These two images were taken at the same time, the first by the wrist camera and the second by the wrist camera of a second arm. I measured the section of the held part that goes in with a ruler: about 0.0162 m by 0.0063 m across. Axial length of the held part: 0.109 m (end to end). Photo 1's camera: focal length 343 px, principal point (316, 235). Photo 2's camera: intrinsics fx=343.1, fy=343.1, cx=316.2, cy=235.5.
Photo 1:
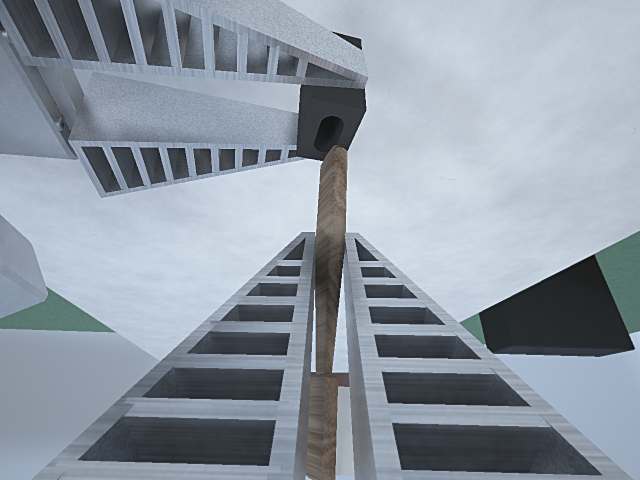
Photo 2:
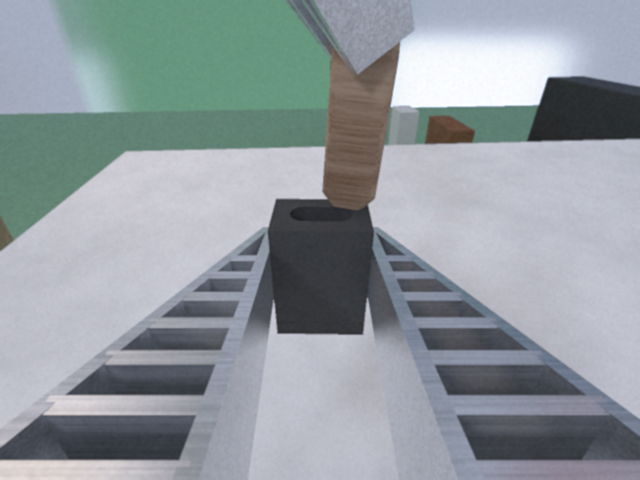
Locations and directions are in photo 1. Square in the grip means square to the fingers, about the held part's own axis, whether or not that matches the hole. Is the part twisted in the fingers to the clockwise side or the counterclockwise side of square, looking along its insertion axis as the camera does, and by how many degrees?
the clockwise side, 26 degrees
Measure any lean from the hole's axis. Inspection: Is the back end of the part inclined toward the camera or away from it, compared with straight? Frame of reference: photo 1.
The back end is inclined 3° away from the camera.
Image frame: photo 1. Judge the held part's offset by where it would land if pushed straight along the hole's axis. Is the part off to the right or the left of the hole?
It's off to the right.
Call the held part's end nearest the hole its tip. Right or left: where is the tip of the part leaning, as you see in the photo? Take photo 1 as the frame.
right
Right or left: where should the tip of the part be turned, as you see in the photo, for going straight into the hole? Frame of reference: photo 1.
left
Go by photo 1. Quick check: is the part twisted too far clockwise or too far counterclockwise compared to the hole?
clockwise
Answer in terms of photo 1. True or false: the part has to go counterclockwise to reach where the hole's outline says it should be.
True.
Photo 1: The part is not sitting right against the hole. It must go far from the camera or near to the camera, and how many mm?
Near to the camera, by 9.0 mm.
